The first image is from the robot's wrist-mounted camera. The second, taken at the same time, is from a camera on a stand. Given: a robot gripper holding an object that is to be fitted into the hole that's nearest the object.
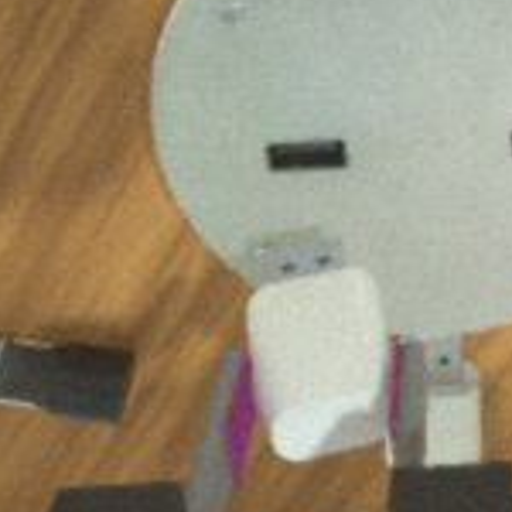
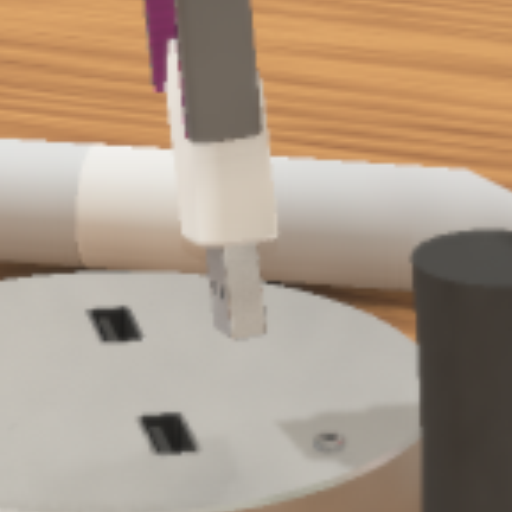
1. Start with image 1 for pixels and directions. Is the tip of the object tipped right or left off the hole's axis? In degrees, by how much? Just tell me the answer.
12 deg left
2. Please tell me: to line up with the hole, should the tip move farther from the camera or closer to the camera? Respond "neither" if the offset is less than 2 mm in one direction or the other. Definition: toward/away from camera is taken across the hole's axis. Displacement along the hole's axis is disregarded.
closer
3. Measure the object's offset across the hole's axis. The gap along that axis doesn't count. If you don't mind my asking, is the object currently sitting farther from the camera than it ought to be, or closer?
farther
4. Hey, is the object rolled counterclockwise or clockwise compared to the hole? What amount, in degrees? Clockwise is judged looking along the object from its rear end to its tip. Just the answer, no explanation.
1 deg counterclockwise
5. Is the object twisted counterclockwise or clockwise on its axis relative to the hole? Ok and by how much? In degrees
1 deg counterclockwise
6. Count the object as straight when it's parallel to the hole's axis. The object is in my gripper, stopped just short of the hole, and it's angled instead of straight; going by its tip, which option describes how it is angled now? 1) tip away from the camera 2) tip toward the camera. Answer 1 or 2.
1
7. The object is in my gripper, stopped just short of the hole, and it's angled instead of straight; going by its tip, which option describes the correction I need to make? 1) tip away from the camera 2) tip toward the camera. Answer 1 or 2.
2
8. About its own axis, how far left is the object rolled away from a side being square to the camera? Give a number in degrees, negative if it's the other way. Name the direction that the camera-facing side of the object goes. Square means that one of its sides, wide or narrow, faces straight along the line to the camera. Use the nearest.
-1
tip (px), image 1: (303, 254)
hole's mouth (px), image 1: (306, 155)
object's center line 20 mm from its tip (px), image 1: (318, 338)
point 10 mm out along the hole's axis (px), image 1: (299, 193)
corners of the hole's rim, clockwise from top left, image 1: (265, 144), (344, 139), (347, 166), (269, 170)
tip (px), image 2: (240, 332)
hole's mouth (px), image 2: (168, 434)
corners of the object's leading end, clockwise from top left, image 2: (213, 328), (248, 324), (267, 336), (232, 341)
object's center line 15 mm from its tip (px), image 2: (227, 213)
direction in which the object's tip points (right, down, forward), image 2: [0.10, 0.98, 0.18]
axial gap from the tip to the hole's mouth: 12.9 mm
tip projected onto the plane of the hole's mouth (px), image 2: (241, 427)
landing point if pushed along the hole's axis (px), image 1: (313, 203)
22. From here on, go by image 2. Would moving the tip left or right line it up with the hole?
left
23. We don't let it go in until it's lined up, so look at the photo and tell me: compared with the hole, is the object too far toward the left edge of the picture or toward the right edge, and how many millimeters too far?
Toward the right edge, 9.2 mm
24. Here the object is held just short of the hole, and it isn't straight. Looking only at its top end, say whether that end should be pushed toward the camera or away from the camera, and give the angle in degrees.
Toward the camera, 12°
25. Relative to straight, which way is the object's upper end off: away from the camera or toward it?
Its upper end is off away from the camera.
